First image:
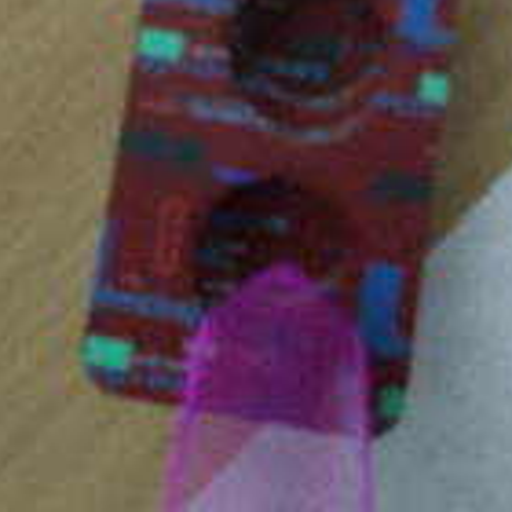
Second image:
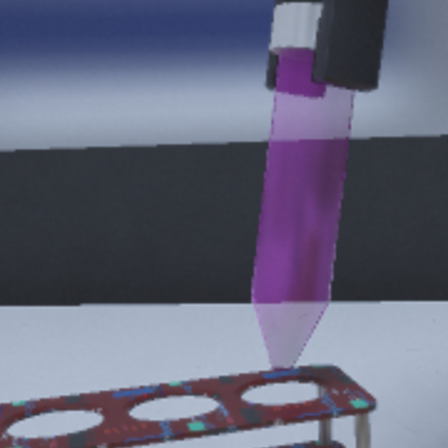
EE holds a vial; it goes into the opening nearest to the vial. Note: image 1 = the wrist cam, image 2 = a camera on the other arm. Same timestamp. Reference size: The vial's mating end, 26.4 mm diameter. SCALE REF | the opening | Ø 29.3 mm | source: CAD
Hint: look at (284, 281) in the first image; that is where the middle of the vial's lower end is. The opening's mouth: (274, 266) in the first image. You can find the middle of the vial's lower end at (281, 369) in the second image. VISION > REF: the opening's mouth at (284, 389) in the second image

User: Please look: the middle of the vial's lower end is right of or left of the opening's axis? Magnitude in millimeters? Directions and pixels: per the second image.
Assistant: left, 0.6 mm

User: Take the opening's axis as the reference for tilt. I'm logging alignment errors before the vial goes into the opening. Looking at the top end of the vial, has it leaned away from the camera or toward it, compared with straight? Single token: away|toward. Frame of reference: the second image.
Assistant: away

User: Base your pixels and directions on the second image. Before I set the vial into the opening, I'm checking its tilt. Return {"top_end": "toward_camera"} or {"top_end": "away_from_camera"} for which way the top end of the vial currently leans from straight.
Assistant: {"top_end": "away_from_camera"}

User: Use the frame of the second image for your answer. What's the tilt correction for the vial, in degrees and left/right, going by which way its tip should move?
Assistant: 10° right

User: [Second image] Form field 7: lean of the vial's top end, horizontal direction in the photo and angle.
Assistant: Right, 10°

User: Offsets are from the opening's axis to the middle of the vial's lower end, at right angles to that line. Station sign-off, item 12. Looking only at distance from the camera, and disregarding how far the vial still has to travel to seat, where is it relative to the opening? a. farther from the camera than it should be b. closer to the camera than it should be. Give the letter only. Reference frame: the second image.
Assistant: a

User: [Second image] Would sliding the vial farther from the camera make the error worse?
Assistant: Yes
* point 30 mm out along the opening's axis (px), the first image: (261, 335)
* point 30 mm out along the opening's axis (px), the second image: (279, 302)
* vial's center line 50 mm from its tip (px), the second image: (299, 223)
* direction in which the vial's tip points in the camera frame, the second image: [-0.12, 0.99, 0.06]
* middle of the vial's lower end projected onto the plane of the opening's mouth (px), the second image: (282, 387)
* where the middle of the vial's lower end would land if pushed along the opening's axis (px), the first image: (286, 267)

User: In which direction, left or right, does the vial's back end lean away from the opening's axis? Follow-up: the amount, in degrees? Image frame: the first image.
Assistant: right, 3°
